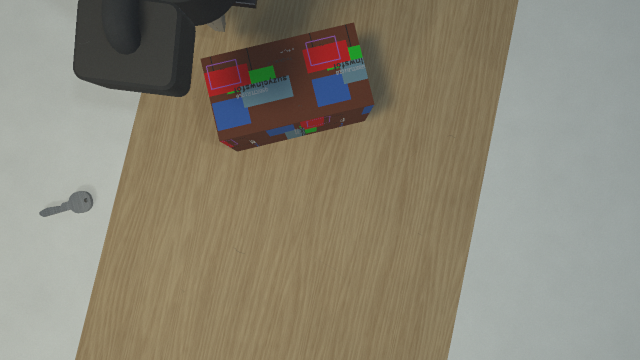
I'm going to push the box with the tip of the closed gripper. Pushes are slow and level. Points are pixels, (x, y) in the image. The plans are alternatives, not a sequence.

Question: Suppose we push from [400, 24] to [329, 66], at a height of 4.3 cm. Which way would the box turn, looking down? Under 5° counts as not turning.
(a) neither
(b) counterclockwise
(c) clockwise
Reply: a

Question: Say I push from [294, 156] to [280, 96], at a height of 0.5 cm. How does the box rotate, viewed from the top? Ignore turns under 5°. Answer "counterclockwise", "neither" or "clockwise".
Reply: clockwise

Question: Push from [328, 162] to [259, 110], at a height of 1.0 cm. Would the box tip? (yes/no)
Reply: no
